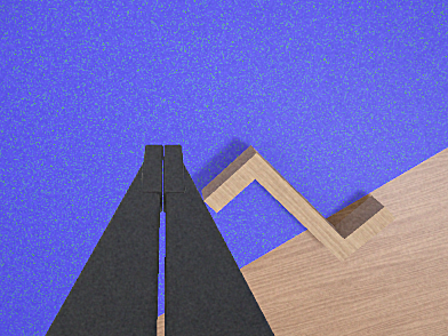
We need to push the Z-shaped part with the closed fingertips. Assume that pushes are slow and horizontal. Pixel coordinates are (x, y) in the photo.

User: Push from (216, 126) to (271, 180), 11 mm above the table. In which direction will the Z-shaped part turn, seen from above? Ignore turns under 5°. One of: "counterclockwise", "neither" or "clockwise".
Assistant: neither
